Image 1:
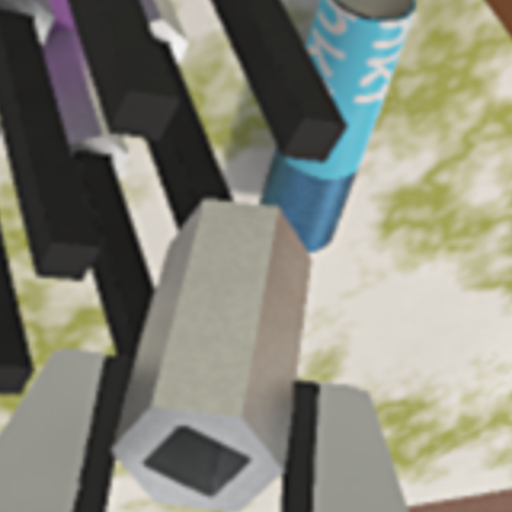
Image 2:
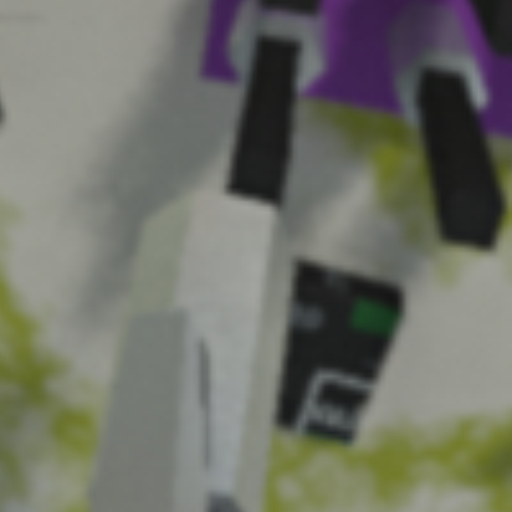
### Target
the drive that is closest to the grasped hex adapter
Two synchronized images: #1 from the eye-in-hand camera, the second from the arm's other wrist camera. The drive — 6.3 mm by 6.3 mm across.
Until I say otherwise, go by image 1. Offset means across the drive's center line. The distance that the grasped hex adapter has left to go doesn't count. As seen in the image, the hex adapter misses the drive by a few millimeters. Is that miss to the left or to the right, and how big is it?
To the right, 4.3 mm
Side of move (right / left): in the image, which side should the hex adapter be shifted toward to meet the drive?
Left
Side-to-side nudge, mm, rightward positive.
-4.3 mm
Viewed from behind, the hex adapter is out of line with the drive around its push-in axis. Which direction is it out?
Clockwise
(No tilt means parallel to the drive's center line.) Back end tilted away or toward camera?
toward
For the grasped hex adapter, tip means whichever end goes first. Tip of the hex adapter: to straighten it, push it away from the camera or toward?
Toward
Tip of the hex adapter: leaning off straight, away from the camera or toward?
Away
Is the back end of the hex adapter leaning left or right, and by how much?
Left, 21°
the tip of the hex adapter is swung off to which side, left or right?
right
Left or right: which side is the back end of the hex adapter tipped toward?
Left
